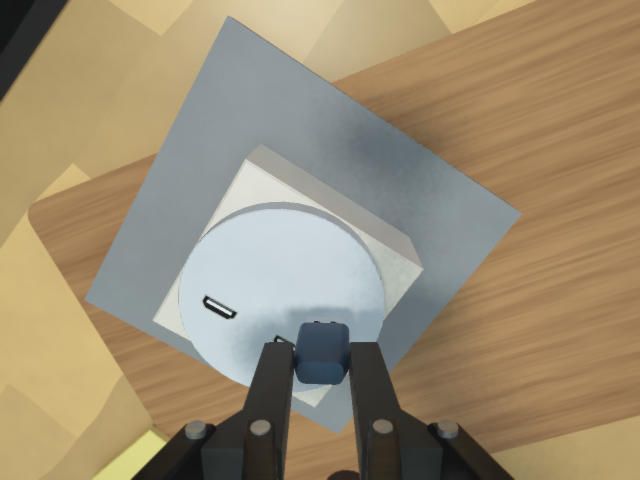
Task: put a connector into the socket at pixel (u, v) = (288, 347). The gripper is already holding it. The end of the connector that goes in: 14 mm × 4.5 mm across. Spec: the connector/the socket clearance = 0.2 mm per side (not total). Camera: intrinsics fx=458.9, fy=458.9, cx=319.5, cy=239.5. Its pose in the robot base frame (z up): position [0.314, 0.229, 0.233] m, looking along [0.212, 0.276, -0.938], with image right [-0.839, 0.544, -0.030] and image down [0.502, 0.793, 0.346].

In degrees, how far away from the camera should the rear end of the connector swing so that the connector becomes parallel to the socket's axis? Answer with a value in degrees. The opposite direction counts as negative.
+1
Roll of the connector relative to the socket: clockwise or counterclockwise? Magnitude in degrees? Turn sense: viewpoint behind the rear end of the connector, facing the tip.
counterclockwise, 33°
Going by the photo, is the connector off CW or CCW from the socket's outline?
It's off 33° CCW.
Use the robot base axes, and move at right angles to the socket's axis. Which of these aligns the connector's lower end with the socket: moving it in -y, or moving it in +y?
+y
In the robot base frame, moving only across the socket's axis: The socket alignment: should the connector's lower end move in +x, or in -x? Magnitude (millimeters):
+x, 23 mm
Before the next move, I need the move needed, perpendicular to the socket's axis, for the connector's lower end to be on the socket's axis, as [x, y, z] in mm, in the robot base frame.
[22.9, 6.9, 0.0]
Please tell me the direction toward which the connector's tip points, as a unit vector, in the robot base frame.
[-0.02, 0.04, -1.00]
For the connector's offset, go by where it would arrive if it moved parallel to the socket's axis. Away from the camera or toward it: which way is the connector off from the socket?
toward
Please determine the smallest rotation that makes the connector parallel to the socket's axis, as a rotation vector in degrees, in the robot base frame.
[-2, -1, 0]
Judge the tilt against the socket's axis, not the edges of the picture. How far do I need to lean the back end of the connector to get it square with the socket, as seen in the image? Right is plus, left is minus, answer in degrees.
2°
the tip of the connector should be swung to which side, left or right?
left
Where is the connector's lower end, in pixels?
[325, 322]
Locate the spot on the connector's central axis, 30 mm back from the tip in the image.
[320, 368]
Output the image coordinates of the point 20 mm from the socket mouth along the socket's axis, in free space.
[283, 377]
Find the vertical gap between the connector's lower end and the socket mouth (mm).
10 mm
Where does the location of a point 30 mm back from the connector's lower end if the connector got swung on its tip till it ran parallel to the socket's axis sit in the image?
[324, 370]
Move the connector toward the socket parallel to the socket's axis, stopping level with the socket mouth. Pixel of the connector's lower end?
[326, 309]
